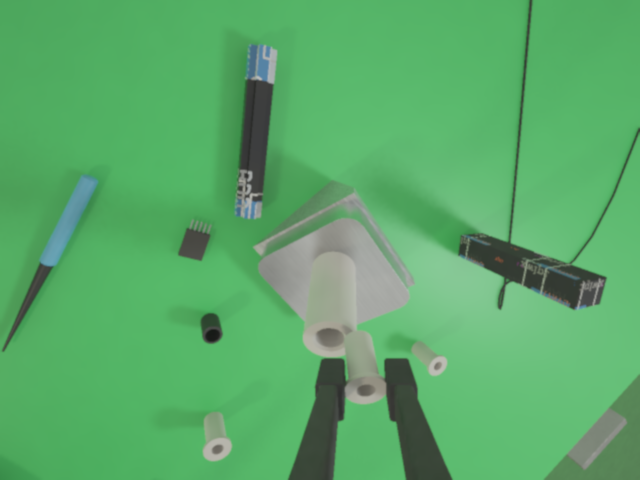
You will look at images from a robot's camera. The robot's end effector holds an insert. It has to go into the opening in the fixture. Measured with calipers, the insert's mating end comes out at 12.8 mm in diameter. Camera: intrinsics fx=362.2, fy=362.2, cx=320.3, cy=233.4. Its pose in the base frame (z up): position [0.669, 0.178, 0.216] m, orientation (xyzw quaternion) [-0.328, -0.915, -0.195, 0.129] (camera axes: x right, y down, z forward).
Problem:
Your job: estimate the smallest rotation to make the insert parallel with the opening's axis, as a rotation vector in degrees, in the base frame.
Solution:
[0, 7, 0]
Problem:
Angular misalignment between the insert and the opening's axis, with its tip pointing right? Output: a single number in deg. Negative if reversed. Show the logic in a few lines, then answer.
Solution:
Tip at [357, 340]
20 mm back along its center line: [363, 378]
If it were straight, that would be at [358, 379]
The difference has a component of 5.1 px right
At about 2.45 px/mm, that's 5.1 / 2.45 = 2.1 mm
Its tail end leans asin(2.1 / 20) = 6° that way, so its tip points left
=> -6
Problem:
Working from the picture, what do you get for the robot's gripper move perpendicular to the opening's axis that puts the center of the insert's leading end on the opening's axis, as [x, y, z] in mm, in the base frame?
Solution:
[10.6, -4.6, -6.2]
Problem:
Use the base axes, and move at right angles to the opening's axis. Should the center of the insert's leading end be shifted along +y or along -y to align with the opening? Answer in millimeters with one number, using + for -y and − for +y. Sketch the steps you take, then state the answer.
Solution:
Move right ≈ -12.9 mm, along [-0.73, 0.53, 0.43]
Move farther from the camera ≈ 2.6 mm, along [0.46, 0.85, -0.27]
y: -12.9 × 0.53 + 2.6 × 0.85 = -4.6 mm
=> +4.6
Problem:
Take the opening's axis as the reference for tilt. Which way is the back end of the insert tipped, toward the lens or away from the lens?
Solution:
Toward the lens
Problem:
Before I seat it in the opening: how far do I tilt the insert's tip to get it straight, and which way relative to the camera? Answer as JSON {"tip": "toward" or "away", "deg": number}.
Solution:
{"tip": "toward", "deg": 3}
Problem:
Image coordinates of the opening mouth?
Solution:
[329, 340]
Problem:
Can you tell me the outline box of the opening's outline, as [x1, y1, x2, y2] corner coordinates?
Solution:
[315, 330, 344, 349]
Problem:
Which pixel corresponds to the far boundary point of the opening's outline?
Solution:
[329, 349]
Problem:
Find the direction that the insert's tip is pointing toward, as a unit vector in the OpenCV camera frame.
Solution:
[-0.04, -0.52, 0.85]
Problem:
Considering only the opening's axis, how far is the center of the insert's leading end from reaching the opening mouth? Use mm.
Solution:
1.8 mm
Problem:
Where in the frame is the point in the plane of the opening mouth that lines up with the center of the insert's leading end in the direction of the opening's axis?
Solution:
[357, 337]
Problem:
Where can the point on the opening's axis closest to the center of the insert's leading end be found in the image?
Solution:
[329, 343]
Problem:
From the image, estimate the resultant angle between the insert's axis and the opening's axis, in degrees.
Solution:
7 degrees
